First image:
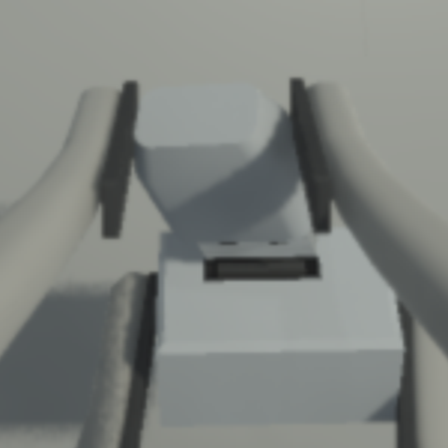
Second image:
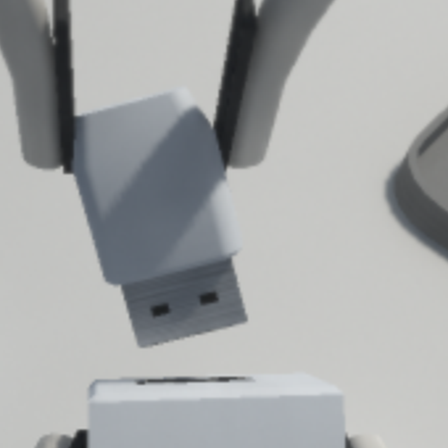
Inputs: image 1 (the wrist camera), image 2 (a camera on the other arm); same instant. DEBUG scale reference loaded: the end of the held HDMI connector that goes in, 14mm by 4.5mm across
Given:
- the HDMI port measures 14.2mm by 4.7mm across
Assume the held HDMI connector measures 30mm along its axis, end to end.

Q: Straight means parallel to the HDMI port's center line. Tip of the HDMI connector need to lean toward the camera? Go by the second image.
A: Yes
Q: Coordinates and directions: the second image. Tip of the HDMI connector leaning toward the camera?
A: No
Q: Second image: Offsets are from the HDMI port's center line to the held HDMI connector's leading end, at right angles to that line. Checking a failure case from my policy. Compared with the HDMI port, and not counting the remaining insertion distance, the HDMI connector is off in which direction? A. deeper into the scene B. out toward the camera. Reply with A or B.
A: B
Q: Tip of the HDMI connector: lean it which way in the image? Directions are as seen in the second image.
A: Left
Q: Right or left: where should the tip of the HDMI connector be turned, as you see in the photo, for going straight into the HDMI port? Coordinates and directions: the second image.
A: left
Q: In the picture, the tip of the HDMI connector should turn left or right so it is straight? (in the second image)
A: left
